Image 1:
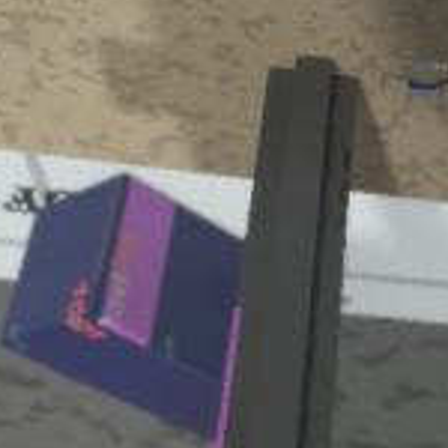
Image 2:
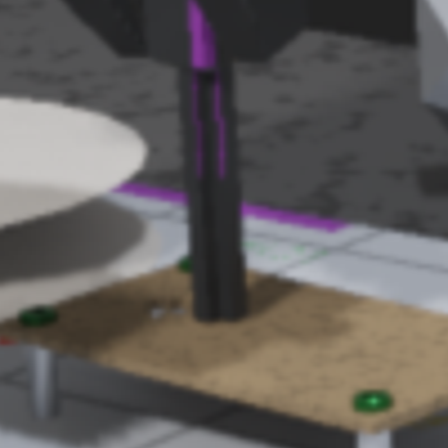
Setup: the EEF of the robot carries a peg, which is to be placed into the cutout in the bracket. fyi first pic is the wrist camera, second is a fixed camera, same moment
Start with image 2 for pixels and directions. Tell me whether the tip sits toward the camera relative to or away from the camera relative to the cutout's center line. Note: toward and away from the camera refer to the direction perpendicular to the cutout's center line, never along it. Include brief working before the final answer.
Image 2: tip at (221, 317), cutout at (169, 306)
Image 1: tip at (312, 78), cutout at (427, 88)
Let g be the gap along the axis, d the offset away from image 2's camera, and s the offset to the right in image 2
s ≈ 8.5 mm
In image 2 it looks -2.3 mm out along the axis: 0.96 g + 0.3 d = -2.3
In image 1 it looks -11.8 mm across the axis (right is positive): 0.65 d - 0.76 s = -11.8
Solving: g = 0.2 mm, d = -8.2 mm
So: Toward
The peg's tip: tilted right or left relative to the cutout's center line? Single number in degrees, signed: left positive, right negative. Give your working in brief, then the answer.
Tip at (221, 317)
30 mm back along its center line: (210, 140)
If it were straight, that would be at (210, 140)
The difference has a component of 0.0 px right
At about 6.21 px/mm, that's 0.0 / 6.21 = 0.0 mm
Its rear end leans asin(0.0 / 30) = 0° that way
So: 0
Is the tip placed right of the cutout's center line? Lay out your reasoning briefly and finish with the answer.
Tip at (221, 317), cutout at (169, 306)
Gap along the axis ≈ 0.2 mm
Pushed straight in, it lands at (221, 318)
Its miss has a component of 51.3 px right
Scale that way ≈ 6.07 px/mm
Offset = 51.3 / 6.07 = 8.5 mm
So: Yes
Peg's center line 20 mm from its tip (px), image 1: (292, 266)
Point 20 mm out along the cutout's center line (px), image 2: (161, 190)
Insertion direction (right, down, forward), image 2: [0.02, 0.94, 0.34]
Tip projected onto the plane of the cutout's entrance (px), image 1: (313, 77)
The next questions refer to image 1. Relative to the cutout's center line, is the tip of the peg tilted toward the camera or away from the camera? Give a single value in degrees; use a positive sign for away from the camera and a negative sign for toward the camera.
0
